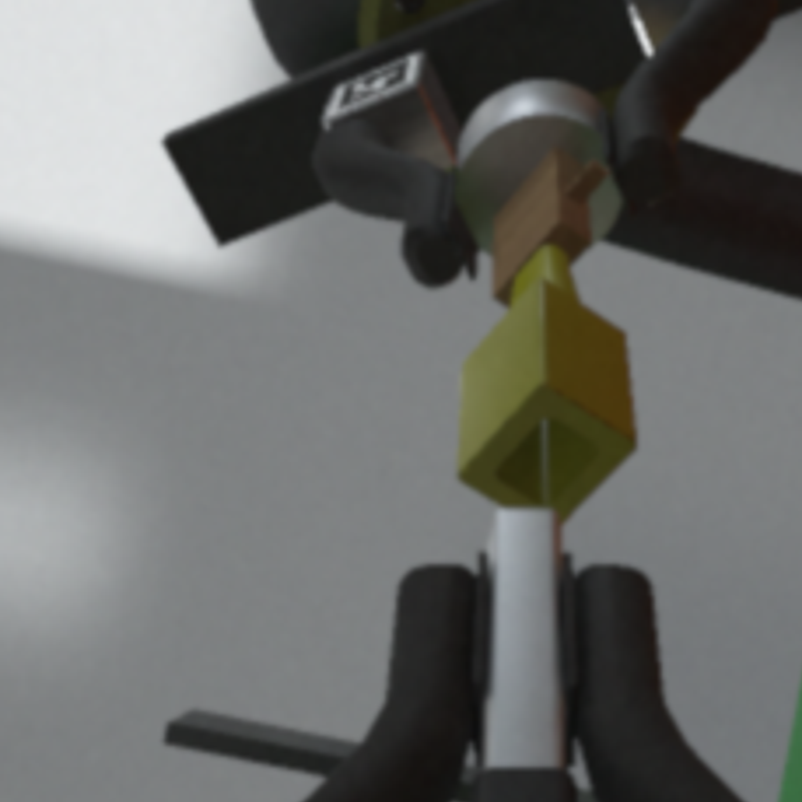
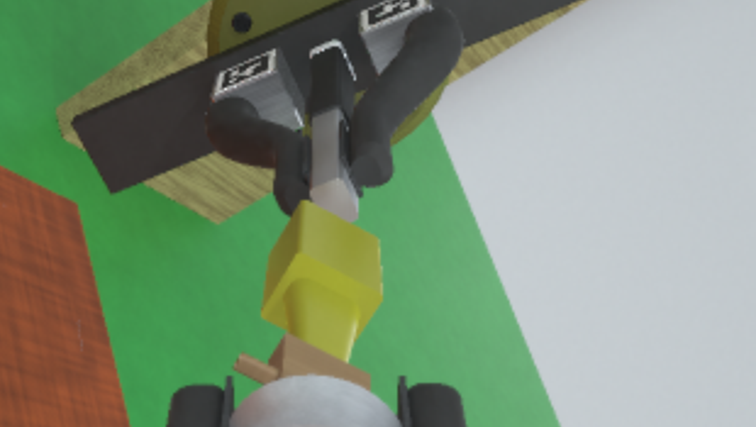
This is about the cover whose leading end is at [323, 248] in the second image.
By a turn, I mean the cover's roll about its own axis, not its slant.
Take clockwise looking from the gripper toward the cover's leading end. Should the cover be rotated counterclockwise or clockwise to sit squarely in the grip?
counterclockwise
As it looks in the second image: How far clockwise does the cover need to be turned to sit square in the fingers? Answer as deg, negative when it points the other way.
-30
